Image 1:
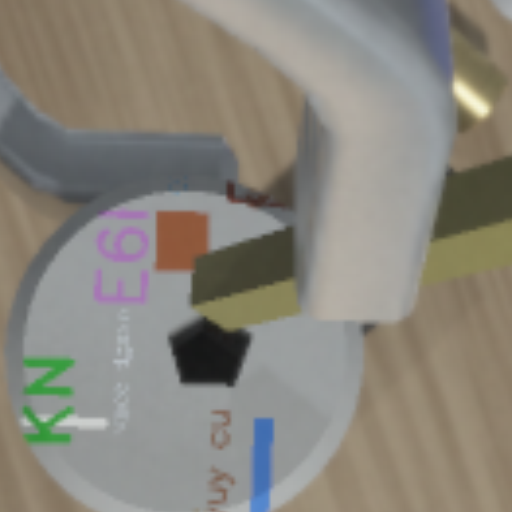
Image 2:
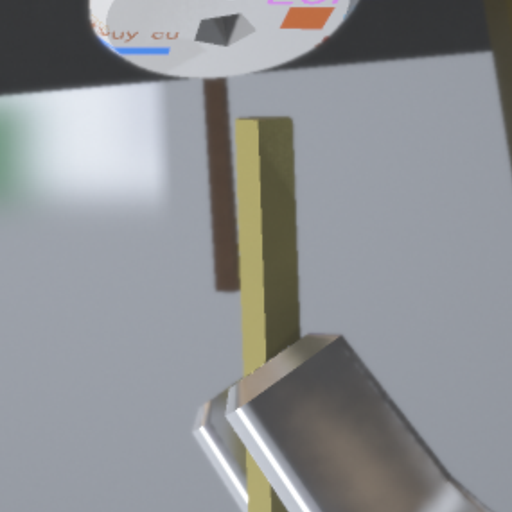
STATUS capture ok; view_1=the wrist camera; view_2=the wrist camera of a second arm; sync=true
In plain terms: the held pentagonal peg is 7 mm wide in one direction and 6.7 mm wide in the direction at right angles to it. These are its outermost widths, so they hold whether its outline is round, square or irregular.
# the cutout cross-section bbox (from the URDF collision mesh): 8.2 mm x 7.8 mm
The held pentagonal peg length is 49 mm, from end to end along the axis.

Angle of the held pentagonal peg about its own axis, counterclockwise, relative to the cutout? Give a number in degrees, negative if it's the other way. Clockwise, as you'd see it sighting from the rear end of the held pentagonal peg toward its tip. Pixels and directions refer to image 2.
-23
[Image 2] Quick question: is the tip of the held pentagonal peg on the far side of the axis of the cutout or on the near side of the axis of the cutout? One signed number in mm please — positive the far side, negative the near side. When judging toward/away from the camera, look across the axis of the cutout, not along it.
1.3
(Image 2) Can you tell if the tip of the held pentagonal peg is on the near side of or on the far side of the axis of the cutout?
Far side
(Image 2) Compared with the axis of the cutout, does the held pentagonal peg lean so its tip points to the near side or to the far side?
Near side
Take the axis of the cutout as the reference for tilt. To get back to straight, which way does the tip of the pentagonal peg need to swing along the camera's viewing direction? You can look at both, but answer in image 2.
Away from the camera
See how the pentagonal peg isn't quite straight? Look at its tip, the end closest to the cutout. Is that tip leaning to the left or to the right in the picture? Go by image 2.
Right
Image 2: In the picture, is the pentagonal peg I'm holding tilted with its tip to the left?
No
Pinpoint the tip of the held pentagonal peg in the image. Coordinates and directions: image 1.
(220, 288)
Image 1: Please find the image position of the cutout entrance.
(209, 348)
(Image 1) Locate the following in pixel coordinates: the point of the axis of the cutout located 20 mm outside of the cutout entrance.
(220, 320)
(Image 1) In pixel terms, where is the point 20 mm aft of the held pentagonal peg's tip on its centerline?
(361, 249)
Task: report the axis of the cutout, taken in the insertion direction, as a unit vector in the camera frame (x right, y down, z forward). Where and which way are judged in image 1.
[0.02, -0.02, 1.00]
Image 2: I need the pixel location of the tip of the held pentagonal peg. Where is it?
(265, 117)
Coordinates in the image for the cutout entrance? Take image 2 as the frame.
(224, 30)
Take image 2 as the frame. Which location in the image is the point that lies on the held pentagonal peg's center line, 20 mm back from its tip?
(271, 280)
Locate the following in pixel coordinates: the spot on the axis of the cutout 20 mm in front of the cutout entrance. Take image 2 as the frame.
(244, 172)
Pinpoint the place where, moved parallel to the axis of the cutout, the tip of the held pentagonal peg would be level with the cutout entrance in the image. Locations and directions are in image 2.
(251, 31)
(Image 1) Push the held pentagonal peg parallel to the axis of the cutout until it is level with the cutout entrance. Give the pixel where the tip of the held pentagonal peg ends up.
(213, 309)
